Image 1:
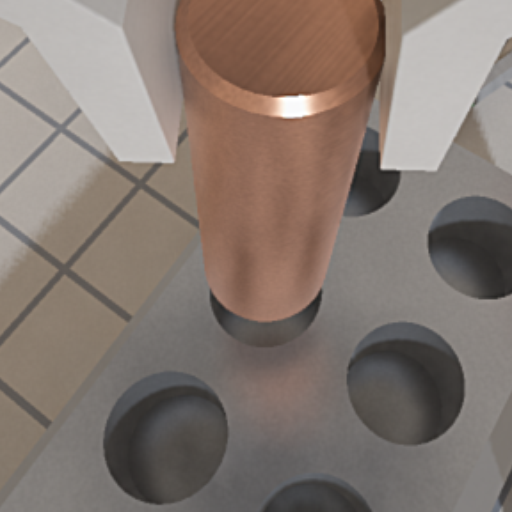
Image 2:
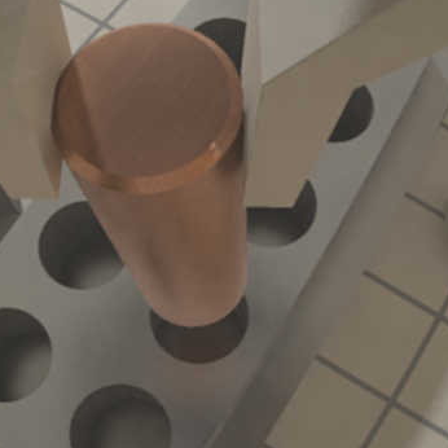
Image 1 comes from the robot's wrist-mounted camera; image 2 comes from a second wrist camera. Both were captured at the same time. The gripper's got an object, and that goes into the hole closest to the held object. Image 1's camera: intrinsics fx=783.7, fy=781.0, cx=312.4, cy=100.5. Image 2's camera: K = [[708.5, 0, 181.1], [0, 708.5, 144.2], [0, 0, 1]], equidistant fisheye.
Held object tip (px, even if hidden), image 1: (265, 262)
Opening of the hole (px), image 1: (266, 290)
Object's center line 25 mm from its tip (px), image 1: (270, 202)
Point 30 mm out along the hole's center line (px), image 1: (262, 236)
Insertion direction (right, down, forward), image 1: [-0.03, 0.50, 0.87]
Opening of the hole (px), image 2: (199, 315)
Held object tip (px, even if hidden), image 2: (193, 275)
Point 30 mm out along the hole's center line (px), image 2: (195, 276)
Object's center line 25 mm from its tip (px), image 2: (181, 233)
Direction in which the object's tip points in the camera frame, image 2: [0.09, 0.44, 0.89]
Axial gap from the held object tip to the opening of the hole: 23 mm
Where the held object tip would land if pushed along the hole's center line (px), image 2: (197, 305)
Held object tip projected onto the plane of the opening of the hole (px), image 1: (268, 301)

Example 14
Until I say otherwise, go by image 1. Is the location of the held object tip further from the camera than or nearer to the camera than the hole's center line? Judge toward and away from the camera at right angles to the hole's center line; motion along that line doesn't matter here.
Nearer

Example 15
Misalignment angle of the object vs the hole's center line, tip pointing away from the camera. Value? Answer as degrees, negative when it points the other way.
-1.1

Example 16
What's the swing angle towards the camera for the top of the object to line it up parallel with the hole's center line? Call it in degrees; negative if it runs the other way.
1.1
